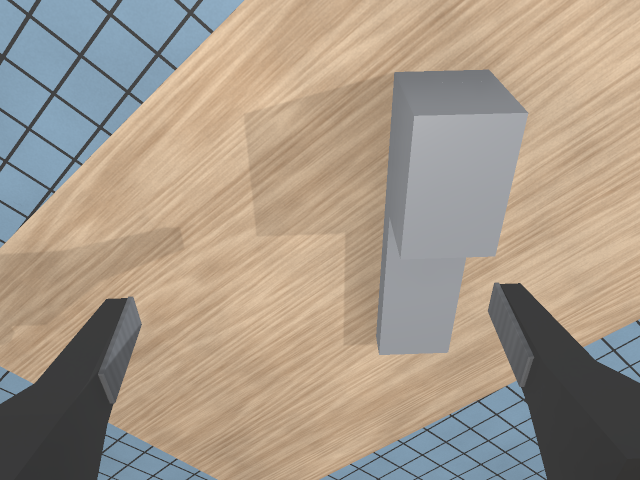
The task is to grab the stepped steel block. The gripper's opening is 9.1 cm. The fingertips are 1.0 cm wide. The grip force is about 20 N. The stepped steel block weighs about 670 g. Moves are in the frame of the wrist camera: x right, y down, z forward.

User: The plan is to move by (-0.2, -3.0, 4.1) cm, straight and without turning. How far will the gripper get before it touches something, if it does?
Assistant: About 3.7 cm

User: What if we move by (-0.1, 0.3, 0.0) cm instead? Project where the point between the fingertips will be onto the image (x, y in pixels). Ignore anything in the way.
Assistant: (310, 313)

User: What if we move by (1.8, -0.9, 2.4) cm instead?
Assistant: (376, 265)
